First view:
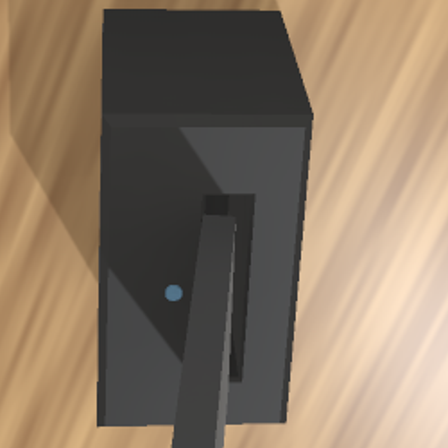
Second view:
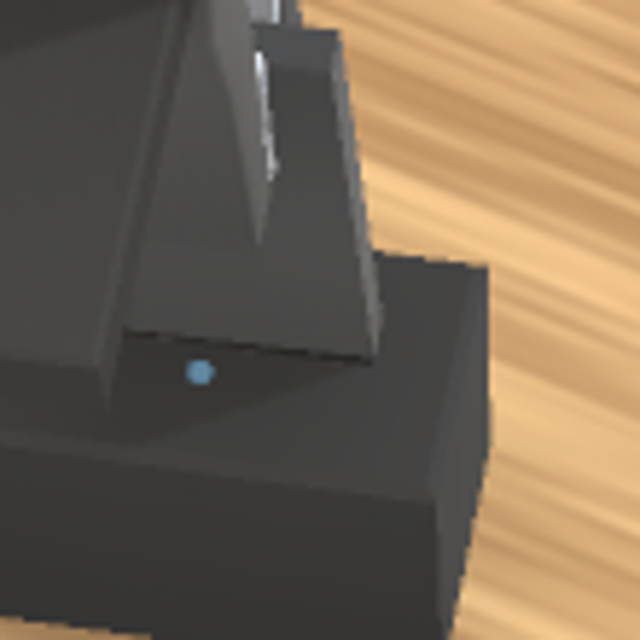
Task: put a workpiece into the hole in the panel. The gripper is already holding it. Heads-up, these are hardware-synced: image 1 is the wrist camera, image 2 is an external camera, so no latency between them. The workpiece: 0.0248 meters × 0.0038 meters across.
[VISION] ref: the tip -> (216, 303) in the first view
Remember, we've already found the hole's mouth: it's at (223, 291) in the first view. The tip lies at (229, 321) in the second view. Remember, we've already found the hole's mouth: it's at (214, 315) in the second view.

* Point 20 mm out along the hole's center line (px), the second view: (202, 174)
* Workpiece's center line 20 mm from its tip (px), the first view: (202, 428)

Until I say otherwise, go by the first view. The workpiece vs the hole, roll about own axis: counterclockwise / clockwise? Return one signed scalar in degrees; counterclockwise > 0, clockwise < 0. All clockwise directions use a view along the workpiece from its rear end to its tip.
+1

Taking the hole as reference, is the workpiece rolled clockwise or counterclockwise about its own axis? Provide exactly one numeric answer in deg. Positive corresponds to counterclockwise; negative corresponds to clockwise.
+1
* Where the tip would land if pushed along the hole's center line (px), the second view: (229, 325)
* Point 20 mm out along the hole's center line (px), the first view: (240, 416)
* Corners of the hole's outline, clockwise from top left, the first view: (205, 196), (251, 196), (238, 379), (196, 380)

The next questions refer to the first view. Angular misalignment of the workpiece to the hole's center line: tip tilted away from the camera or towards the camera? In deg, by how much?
Away, 2°

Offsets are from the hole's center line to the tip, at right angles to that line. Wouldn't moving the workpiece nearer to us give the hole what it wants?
Yes

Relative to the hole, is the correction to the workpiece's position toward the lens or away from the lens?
Toward the lens
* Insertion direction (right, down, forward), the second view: [-0.07, 0.59, 0.81]
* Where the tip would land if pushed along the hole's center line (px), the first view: (215, 300)

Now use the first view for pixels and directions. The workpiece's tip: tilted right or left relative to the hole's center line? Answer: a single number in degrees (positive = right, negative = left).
+9
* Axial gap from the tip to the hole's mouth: 0.5 mm
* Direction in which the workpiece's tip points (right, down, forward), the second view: [-0.04, 0.46, 0.89]
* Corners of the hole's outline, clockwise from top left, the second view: (64, 267), (378, 310), (366, 362), (50, 319)
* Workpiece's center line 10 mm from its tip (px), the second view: (218, 268)

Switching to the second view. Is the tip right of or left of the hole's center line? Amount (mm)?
Right, 1.1 mm

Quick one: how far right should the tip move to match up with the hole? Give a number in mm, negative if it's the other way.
-1.1

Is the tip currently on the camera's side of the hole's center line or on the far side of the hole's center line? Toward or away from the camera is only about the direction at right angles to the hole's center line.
Camera's side

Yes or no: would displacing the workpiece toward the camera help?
No
